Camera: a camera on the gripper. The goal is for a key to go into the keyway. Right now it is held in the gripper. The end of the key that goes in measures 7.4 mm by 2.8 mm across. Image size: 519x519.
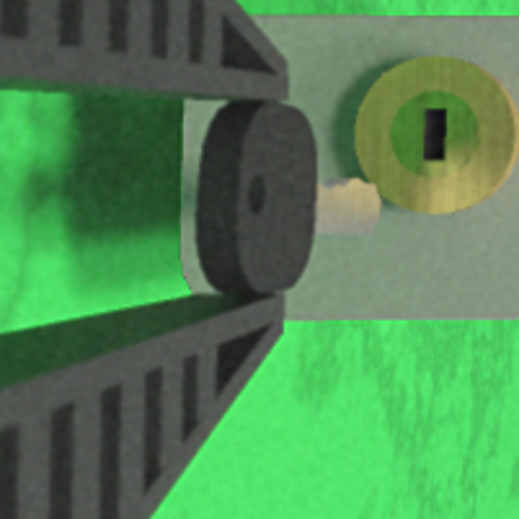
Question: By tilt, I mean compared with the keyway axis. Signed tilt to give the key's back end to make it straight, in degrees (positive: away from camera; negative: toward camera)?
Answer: +6.3°

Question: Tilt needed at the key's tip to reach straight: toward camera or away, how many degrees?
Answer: Toward, 6.3°

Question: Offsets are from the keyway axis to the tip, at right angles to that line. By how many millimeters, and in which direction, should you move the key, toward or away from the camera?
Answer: 5.8 mm toward the camera

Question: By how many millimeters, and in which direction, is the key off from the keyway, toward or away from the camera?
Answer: 5.8 mm away from the camera

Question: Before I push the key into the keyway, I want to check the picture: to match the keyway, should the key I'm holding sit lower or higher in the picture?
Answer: higher

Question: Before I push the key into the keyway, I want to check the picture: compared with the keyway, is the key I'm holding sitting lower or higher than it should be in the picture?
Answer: lower

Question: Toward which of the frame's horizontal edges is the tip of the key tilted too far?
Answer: Toward the bottom edge

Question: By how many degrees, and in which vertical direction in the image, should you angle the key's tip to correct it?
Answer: 4.4° up
